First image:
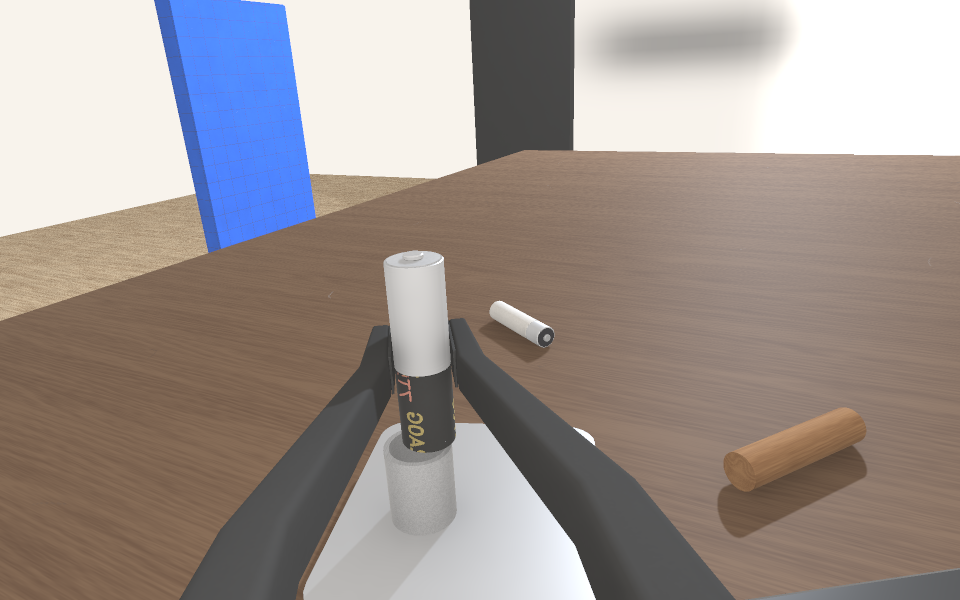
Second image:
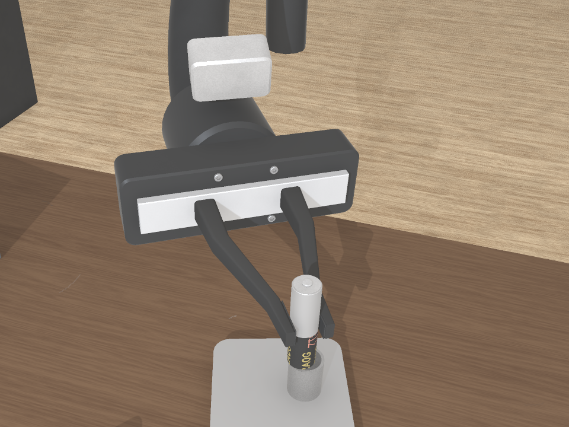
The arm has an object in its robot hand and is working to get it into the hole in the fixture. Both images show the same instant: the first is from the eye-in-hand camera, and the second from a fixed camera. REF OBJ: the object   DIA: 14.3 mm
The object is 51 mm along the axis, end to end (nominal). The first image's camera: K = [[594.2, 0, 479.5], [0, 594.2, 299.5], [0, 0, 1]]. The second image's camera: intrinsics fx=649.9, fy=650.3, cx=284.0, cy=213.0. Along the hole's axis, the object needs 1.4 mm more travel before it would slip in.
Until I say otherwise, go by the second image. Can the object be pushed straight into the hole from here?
Not yet. Move the object 2.7 mm right and 1.8 mm to the far side. Then push it straight in.
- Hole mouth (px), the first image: [417, 445]
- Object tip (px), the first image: [429, 437]
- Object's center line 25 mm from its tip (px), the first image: [421, 353]
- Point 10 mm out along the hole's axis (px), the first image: [414, 412]
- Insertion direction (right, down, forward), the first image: [0.05, 0.93, 0.35]
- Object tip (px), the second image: [301, 359]
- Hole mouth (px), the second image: [306, 358]
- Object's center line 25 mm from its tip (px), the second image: [303, 323]
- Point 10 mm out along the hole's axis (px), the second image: [307, 344]
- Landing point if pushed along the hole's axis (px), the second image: [300, 360]
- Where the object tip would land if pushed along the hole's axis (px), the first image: [429, 442]

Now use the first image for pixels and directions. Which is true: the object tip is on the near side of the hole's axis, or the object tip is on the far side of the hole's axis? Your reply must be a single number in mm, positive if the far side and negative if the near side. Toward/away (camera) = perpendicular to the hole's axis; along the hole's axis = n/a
+0.5

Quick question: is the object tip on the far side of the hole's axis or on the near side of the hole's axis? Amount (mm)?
0.5 mm to the far side
